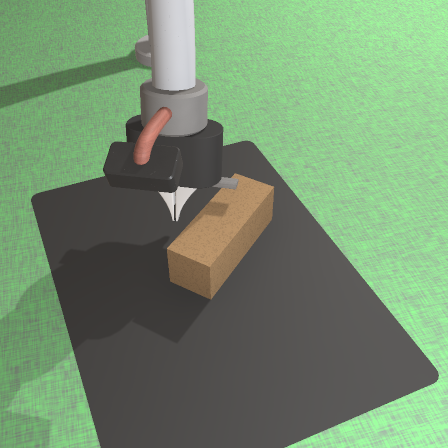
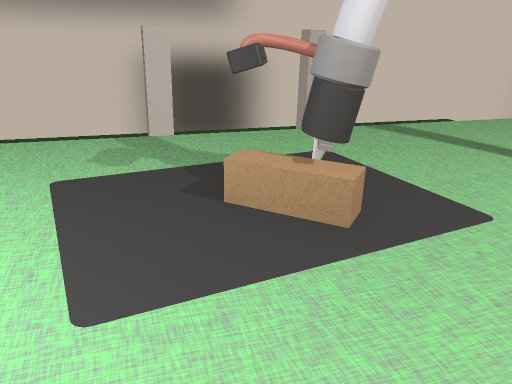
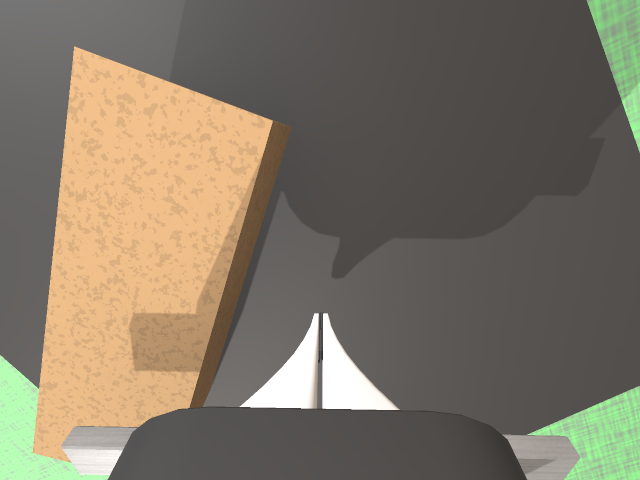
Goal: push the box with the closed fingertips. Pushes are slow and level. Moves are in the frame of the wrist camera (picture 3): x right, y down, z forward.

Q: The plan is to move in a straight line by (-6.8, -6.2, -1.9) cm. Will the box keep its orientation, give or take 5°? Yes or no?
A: No

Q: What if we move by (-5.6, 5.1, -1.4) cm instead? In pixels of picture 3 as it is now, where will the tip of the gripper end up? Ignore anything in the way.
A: (172, 462)
